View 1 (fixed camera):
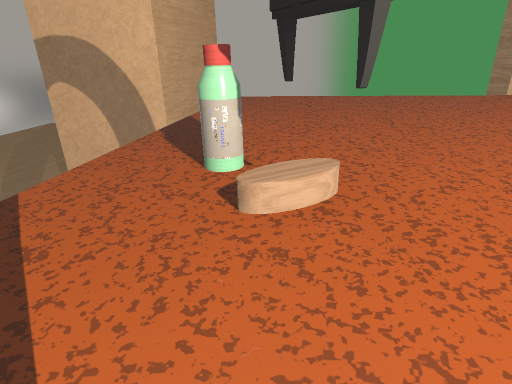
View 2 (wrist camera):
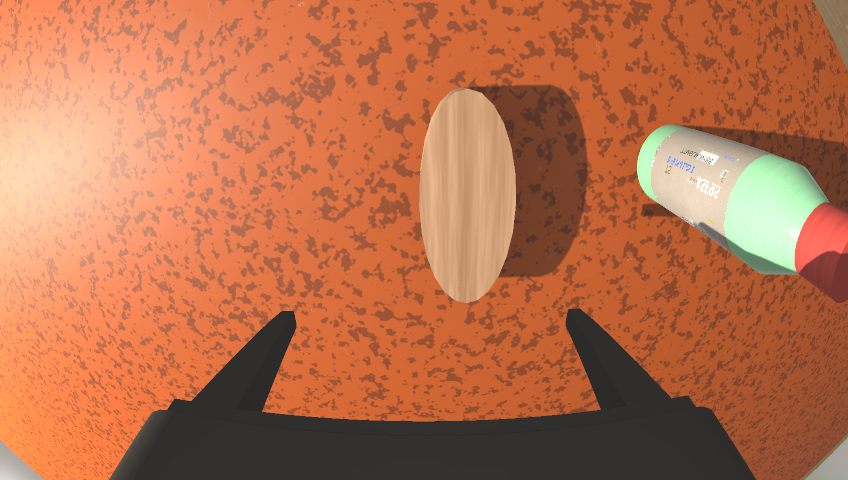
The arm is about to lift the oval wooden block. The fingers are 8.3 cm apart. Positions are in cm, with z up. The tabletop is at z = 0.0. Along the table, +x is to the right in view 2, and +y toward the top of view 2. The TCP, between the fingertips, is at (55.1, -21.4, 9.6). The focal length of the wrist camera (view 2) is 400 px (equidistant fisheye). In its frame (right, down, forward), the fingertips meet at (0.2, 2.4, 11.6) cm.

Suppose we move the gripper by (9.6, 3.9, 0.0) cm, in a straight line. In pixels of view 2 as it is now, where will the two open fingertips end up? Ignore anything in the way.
(628, 197) and (804, 206)

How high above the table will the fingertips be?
9.6 cm

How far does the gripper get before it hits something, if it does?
About 7.6 cm

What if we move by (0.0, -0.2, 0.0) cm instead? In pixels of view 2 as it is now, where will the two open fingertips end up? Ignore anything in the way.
(296, 322) and (565, 321)

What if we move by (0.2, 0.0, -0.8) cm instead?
(309, 303) and (566, 301)

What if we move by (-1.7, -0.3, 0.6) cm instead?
(242, 334) and (516, 338)

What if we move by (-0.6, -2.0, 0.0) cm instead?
(287, 366) and (537, 366)
